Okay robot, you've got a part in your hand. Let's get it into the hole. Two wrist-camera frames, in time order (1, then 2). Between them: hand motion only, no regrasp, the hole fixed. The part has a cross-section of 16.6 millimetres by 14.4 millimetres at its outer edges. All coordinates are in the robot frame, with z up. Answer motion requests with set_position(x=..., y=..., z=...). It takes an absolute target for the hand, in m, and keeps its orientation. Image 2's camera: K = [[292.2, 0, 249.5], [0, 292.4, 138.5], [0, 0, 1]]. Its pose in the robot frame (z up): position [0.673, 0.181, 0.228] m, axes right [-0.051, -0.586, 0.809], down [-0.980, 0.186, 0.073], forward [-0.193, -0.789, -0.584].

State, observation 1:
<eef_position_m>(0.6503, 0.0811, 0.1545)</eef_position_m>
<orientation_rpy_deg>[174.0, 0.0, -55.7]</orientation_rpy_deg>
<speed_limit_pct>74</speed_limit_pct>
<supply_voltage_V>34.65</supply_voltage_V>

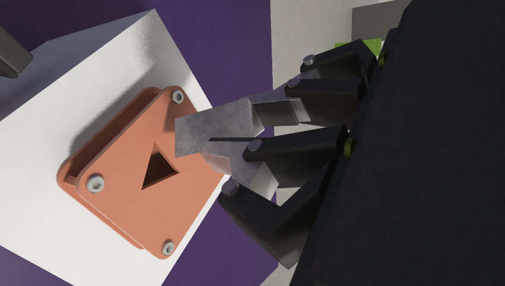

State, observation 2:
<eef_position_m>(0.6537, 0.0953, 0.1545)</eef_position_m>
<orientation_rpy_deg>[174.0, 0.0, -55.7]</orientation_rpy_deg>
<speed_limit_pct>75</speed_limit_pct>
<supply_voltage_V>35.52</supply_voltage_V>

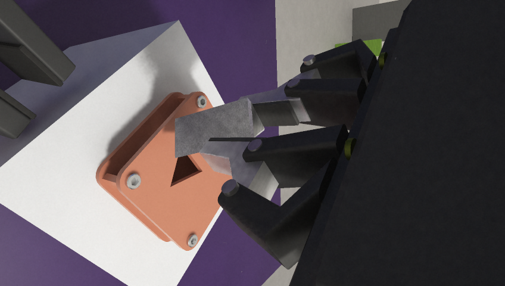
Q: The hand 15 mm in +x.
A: set_position(x=0.6687, y=0.0953, z=0.1545)
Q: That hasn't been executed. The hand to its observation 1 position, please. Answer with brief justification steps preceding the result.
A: Now at (0.6537, 0.0953, 0.1545)
Move by (-0.0034, -0.0142, 0.0000)
x: 0.6537 - 0.0034 = 0.6503
y: 0.0953 - 0.0142 = 0.0811
z: 0.1545 + 0.0000 = 0.1545
=> set_position(x=0.6503, y=0.0811, z=0.1545)
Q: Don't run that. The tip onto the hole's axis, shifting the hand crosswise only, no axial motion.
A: set_position(x=0.6390, y=0.0860, z=0.1545)
